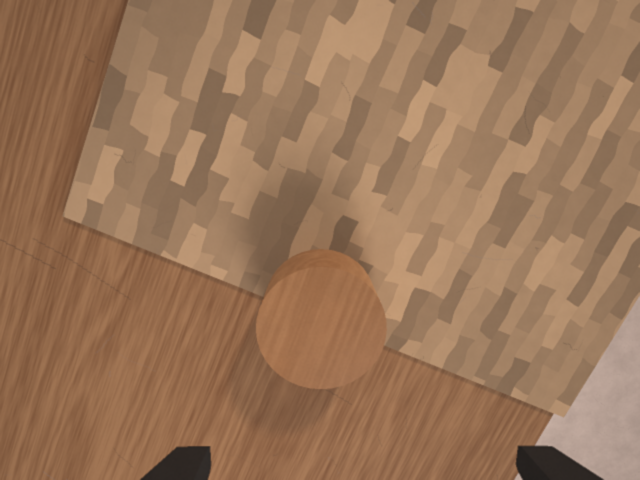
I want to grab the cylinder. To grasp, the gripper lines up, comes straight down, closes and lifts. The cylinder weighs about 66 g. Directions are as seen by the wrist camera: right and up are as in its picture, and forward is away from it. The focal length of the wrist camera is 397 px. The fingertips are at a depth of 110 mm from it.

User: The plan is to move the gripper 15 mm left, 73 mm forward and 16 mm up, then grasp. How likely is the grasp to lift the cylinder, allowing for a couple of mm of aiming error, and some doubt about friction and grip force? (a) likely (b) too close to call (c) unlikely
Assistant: c
